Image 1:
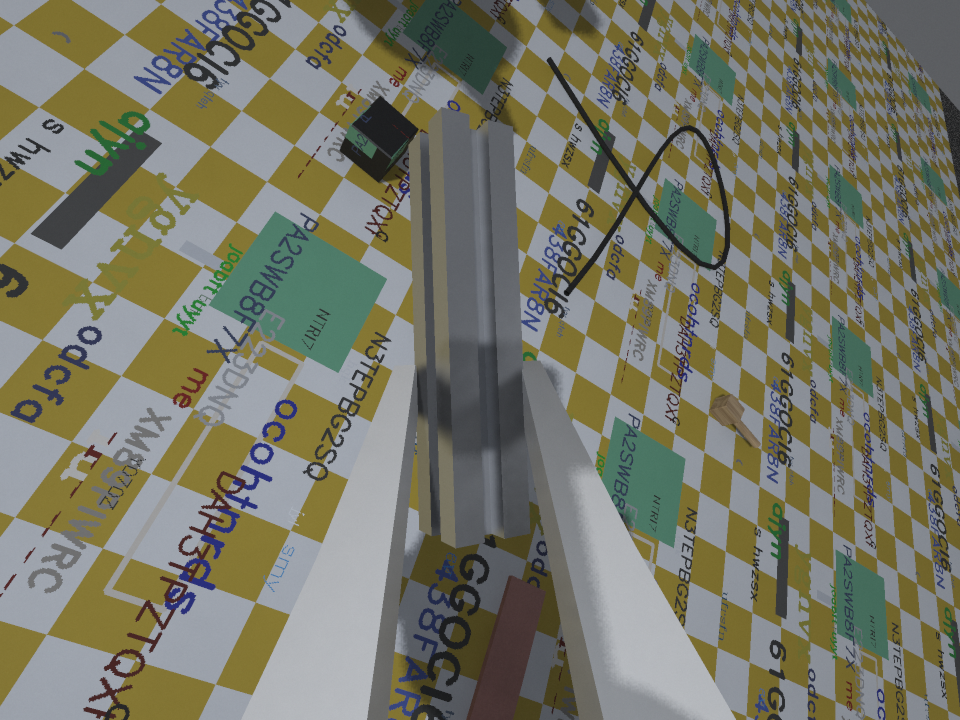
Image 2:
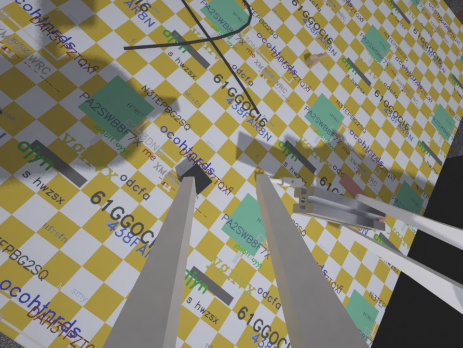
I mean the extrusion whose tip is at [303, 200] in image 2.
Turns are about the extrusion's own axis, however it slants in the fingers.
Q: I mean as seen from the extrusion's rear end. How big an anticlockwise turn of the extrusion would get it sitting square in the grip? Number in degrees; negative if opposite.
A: 28
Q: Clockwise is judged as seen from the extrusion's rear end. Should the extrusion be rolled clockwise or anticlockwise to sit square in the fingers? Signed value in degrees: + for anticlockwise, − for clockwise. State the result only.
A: 28
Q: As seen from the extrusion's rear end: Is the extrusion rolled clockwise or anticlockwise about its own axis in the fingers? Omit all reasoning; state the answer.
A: Clockwise
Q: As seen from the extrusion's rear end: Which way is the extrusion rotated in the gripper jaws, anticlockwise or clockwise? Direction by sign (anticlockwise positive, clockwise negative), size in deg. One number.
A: -28
